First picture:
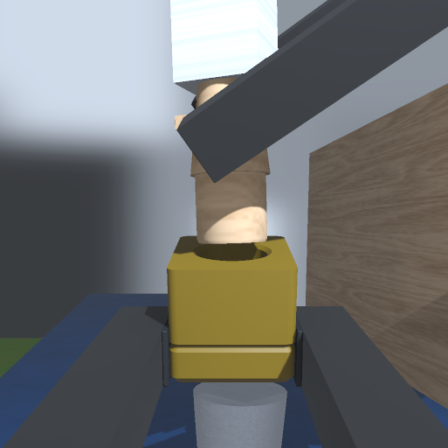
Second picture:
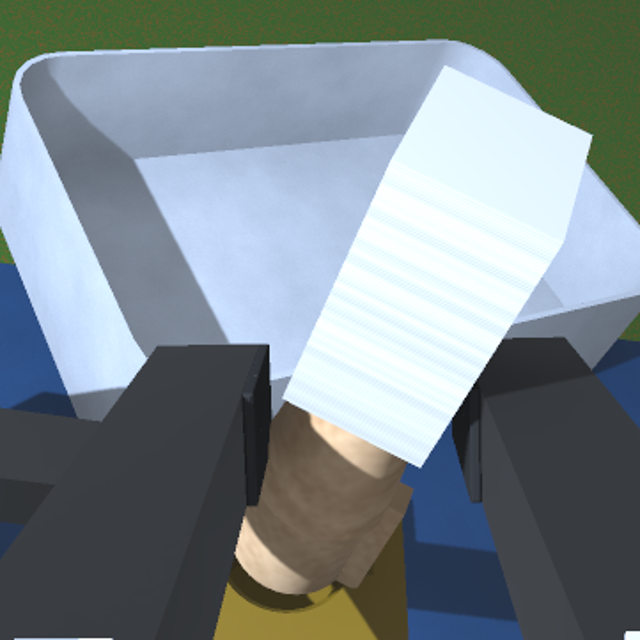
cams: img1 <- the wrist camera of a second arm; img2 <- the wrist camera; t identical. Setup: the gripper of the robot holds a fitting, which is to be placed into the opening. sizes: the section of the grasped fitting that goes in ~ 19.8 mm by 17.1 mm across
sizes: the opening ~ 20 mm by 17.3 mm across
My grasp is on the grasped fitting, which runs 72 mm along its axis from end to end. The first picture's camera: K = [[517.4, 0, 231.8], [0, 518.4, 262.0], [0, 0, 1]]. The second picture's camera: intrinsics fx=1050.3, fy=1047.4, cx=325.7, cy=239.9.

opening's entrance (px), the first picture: (232, 250)
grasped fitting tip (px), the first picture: (232, 242)
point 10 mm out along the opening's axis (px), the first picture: (232, 210)
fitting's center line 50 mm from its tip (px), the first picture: (226, 29)
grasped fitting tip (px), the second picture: (287, 540)
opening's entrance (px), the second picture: (285, 548)
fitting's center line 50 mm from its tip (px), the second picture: (417, 298)
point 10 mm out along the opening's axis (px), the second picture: (292, 509)
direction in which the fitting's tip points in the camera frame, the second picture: [-0.31, 0.71, 0.63]
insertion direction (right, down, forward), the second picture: [-0.12, 0.73, 0.68]
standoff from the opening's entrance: 2 mm
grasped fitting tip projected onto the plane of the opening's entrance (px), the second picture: (286, 548)
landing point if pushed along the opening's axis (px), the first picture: (232, 250)
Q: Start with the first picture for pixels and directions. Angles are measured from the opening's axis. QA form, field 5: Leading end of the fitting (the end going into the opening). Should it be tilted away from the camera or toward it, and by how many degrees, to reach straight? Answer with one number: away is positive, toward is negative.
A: 11°
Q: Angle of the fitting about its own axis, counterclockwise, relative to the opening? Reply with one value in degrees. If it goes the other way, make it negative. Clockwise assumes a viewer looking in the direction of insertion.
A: -20
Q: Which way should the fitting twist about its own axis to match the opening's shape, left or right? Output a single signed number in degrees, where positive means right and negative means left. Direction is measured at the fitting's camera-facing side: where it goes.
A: +20
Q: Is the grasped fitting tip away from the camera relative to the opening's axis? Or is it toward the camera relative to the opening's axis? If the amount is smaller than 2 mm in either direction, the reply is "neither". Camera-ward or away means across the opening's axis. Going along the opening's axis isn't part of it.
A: neither
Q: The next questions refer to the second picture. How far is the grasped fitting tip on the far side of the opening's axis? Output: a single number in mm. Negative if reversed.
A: 0
